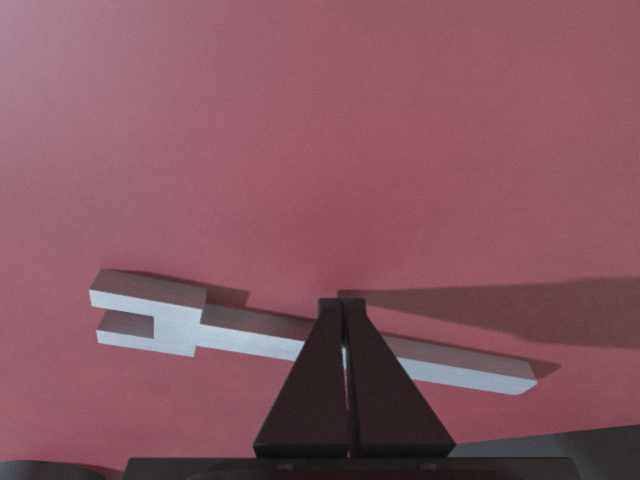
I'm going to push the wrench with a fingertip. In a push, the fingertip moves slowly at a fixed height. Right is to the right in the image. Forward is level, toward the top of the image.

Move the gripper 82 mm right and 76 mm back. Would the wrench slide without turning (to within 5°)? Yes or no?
No
